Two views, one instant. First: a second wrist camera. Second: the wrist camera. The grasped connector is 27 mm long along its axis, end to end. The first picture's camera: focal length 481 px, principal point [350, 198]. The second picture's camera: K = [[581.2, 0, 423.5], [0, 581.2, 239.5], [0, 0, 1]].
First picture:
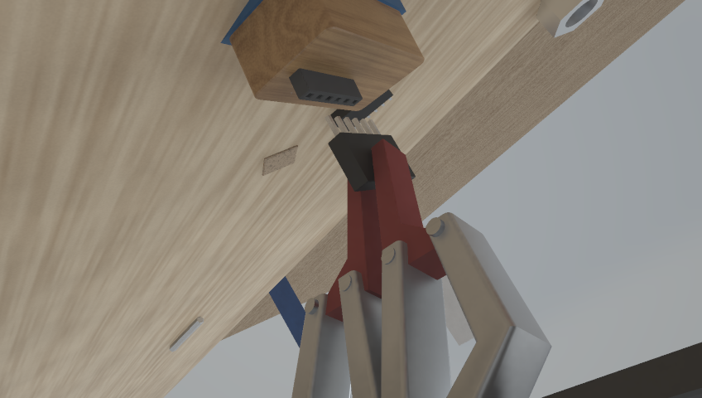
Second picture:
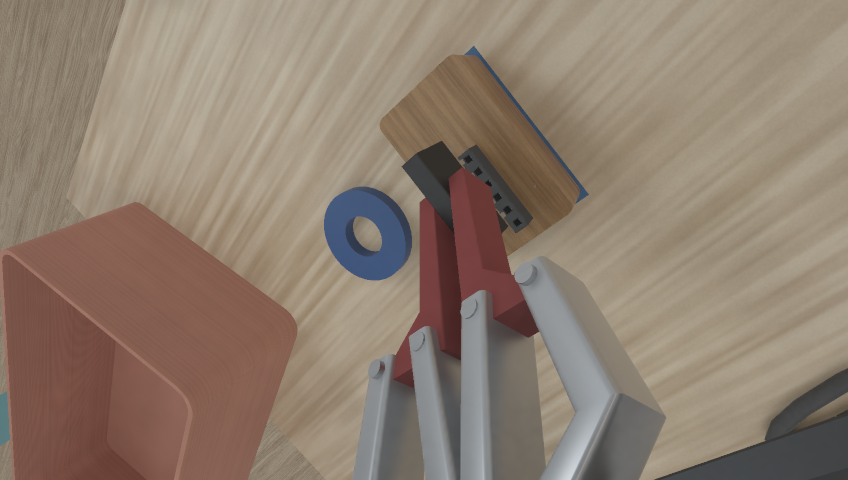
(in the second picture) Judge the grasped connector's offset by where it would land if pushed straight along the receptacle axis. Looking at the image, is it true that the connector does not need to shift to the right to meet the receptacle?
No

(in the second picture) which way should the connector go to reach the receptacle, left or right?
right

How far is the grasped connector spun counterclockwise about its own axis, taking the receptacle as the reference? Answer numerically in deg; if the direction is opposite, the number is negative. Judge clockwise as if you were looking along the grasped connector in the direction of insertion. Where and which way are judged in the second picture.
0

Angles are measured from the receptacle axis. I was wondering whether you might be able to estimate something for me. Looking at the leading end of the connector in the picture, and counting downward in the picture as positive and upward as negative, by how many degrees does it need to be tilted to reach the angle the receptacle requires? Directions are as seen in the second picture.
+3°

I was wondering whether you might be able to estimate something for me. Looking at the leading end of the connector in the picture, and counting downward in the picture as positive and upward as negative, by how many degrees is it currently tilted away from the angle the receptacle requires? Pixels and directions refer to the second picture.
-3°

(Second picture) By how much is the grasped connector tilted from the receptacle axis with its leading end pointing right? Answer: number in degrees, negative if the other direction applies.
3

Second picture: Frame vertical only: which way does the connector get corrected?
Toward the bottom

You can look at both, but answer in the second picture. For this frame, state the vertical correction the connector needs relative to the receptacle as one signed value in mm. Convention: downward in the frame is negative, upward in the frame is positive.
-4.1 mm
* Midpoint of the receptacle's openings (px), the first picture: [333, 99]
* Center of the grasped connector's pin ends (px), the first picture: [350, 118]
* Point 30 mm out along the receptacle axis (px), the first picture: [370, 177]
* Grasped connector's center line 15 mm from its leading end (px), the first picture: [370, 154]
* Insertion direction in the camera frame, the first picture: [-0.41, -0.89, 0.19]
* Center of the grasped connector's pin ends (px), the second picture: [477, 182]
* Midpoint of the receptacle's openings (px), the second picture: [492, 191]
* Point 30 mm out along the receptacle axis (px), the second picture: [465, 214]
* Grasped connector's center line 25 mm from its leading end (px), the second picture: [447, 204]
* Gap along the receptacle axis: 7.1 mm
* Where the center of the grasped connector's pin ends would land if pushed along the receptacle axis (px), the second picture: [483, 177]
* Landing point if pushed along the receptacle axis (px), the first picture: [341, 101]
